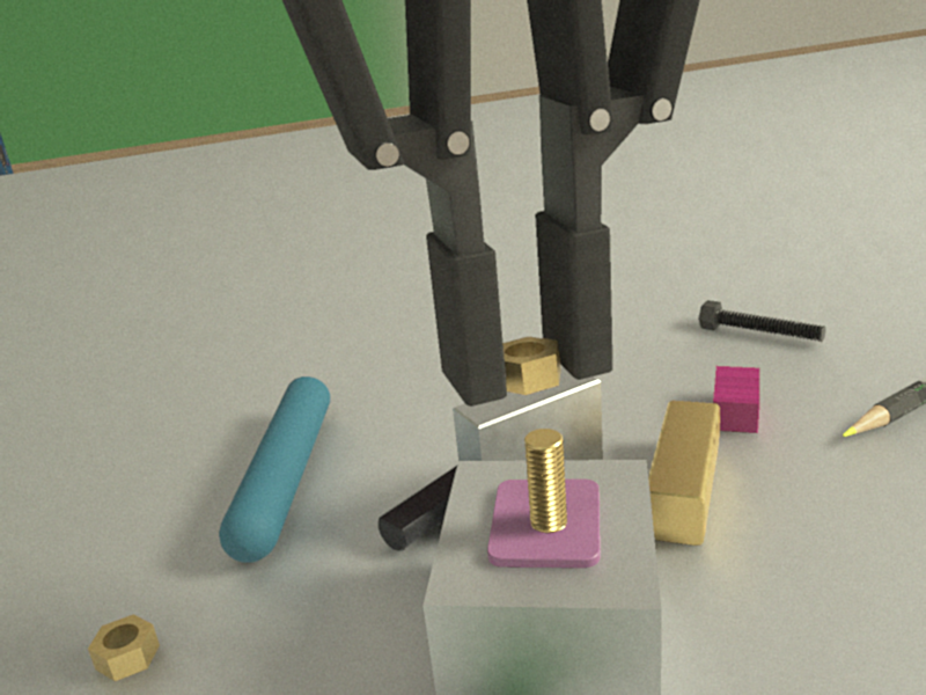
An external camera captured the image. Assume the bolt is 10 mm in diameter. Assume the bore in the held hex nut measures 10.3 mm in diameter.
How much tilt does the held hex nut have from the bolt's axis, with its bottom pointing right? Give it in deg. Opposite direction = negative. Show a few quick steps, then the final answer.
Bottom at [528, 380]
10 mm back along its center line: [524, 343]
If it were straight, that would be at [526, 344]
The difference has a component of 1.8 px left
At about 4.02 px/mm, that's 1.8 / 4.02 = 0.4 mm
Its rear end leans asin(0.4 / 10) = 2° that way, so its bottom points right
Answer: 2
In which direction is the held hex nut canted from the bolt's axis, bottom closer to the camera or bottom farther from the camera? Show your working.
If it were straight, the held hex nut would be seen about 62° from end-on
It's seen about 67° from end-on
Its rear end leans 67 - 62 = 5° farther from the camera, so its bottom points closer to the camera
Answer: closer
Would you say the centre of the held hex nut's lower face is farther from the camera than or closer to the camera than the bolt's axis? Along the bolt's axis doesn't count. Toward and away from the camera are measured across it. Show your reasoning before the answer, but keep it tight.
Bottom at [528, 380], bolt at [543, 437]
Gap along the axis ≈ 12.5 mm
Pushed straight on, it lands at [531, 423]
Its miss has a component of 15.3 px farther from the camera
Scale that way ≈ 2.02 px/mm
Offset = 15.3 / 2.02 = 7.6 mm
Answer: farther
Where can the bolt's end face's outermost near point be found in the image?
[544, 447]
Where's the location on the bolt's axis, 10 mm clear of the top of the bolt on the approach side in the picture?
[541, 403]
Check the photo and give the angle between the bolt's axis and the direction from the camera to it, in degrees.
58
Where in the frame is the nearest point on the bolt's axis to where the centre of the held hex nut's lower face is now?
[540, 394]
